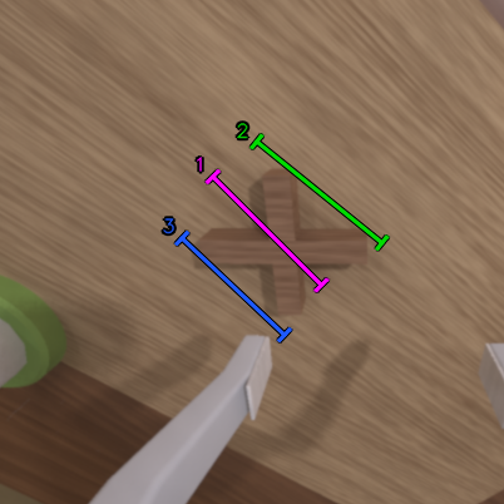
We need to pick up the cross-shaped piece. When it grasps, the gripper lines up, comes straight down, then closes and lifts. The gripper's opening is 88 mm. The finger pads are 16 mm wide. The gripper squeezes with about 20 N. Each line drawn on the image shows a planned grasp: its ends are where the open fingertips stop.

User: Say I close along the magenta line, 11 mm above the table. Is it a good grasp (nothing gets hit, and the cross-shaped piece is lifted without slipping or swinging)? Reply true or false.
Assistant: true
